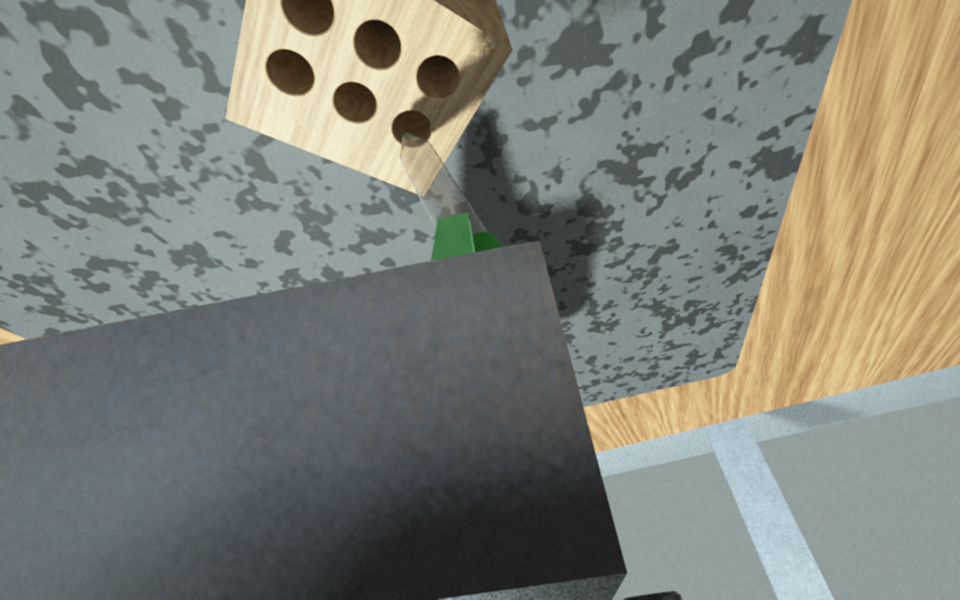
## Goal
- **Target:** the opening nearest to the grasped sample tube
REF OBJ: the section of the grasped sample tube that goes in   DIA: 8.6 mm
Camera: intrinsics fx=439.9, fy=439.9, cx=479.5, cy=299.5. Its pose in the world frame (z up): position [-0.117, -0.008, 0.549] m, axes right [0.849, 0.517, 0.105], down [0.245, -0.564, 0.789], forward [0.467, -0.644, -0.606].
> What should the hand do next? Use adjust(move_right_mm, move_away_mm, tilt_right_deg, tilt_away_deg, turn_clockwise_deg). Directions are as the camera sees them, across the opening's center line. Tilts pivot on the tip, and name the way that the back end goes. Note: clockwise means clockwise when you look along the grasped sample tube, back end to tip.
adjust(1.4, -1.0, -19, -1, 0)

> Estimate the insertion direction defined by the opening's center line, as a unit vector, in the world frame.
[0.00, 0.00, -1.00]

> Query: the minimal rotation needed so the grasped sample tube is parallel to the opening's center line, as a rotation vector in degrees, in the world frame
[7, -18, 0]

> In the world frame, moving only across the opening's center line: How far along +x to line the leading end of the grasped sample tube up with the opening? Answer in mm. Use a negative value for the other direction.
0.8
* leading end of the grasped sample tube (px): (406, 137)
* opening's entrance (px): (411, 129)
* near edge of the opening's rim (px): (411, 110)
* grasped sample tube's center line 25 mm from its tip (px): (444, 202)
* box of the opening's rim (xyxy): [391, 110, 431, 146]
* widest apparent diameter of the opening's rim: 40 px
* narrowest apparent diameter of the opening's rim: 36 px
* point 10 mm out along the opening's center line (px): (412, 153)
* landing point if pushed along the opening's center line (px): (406, 133)
